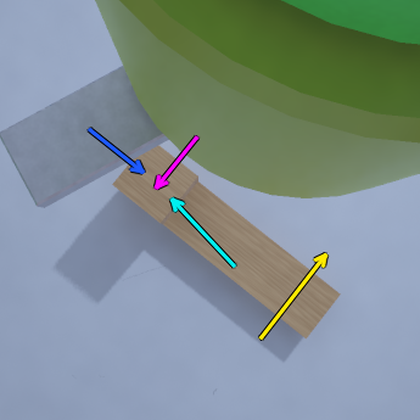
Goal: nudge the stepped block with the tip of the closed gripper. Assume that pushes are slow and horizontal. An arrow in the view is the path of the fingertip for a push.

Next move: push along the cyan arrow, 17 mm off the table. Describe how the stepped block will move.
It slides along with almost no turn.
